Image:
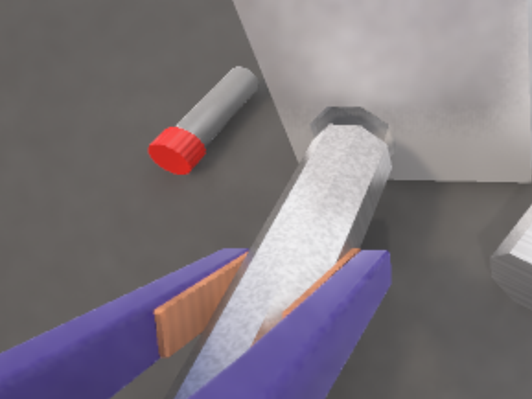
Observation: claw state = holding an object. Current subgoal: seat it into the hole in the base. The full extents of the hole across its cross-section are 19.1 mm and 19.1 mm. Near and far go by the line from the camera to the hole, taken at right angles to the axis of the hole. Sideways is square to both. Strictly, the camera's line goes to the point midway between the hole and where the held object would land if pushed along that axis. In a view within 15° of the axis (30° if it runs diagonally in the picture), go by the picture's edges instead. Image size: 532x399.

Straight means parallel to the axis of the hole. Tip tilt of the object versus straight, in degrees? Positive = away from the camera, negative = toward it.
+2°
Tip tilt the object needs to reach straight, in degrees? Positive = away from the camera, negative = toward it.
-2°
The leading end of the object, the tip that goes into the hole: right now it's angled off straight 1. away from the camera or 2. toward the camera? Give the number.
1
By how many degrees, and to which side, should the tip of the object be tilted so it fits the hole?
4° to the left
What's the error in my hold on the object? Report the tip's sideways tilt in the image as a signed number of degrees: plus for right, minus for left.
4°
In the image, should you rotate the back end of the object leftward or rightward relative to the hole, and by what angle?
Rightward, 4°
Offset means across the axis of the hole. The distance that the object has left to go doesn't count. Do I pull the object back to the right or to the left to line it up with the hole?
left
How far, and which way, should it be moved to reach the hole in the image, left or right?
1 mm left
